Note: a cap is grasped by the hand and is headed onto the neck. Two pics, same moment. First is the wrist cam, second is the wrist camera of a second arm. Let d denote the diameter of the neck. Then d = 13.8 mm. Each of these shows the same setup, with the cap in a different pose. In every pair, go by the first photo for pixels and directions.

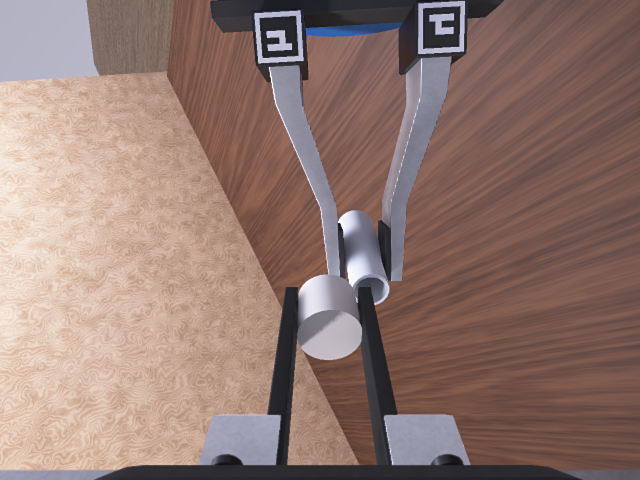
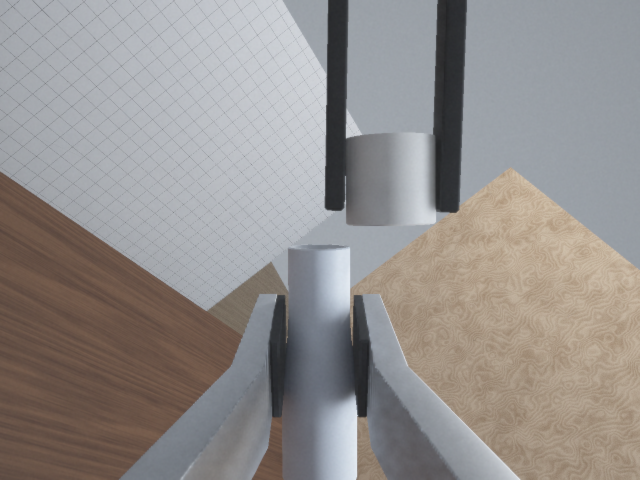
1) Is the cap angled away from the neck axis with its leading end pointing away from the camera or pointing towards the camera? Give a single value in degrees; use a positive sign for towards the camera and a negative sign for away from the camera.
0.4

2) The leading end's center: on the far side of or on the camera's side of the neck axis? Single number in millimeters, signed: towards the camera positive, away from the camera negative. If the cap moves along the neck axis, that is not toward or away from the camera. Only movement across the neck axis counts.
3.3

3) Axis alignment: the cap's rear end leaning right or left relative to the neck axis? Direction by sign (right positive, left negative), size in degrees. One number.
1.2

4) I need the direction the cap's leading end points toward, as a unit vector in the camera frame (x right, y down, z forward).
[-0.04, -0.47, 0.88]

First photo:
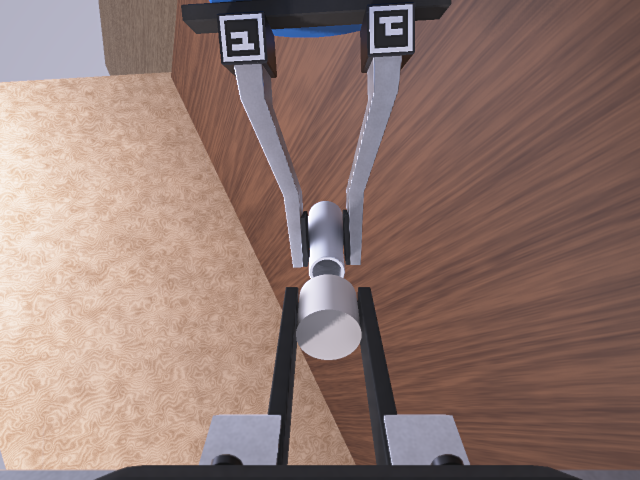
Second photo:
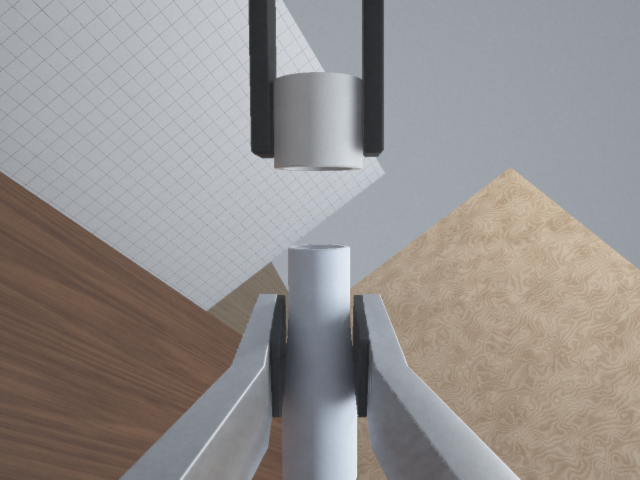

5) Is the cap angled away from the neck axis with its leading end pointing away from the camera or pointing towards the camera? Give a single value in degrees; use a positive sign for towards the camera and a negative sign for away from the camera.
0.0

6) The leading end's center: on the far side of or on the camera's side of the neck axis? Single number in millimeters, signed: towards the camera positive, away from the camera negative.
0.6

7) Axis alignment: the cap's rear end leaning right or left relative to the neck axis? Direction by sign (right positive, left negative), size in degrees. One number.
-0.2

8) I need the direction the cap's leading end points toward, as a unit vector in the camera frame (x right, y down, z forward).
[0.01, -0.46, 0.89]

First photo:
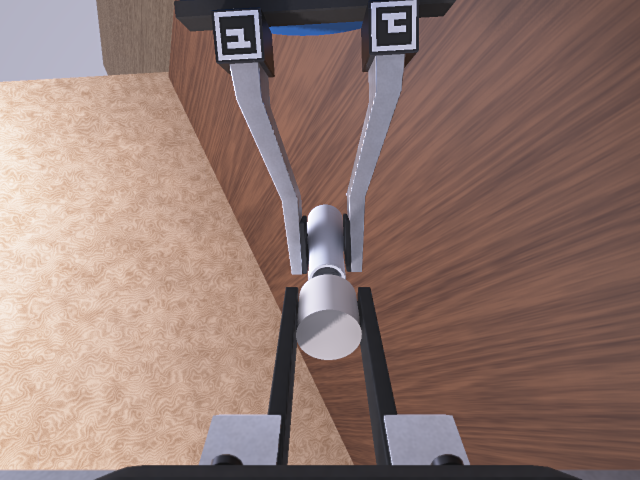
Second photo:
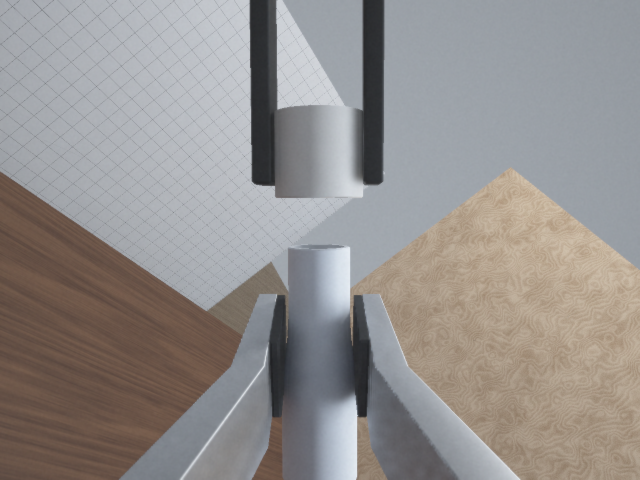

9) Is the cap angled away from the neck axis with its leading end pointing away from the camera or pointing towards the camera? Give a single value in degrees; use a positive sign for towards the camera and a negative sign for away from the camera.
0.0

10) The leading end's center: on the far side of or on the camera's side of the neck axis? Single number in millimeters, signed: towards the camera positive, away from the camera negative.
0.0

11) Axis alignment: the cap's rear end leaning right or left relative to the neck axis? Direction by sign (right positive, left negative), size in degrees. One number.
0.0

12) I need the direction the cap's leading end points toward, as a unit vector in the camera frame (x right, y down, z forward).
[0.00, -0.46, 0.89]

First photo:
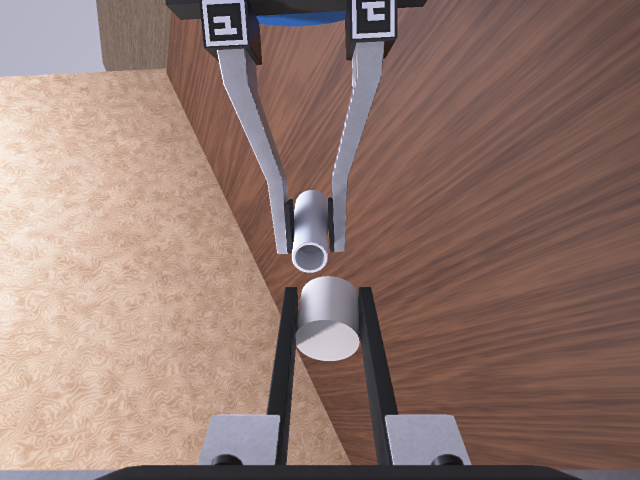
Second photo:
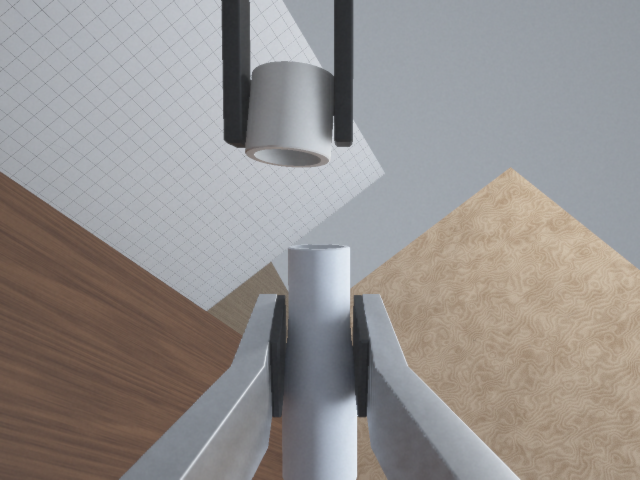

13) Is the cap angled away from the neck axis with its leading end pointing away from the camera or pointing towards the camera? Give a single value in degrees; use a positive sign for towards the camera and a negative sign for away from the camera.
9.4

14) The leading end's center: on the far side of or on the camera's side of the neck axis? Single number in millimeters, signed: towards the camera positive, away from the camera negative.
-3.7

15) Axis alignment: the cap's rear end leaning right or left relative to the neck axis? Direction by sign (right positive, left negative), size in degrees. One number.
-4.0

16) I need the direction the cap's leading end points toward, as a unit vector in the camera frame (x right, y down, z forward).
[0.07, -0.60, 0.80]
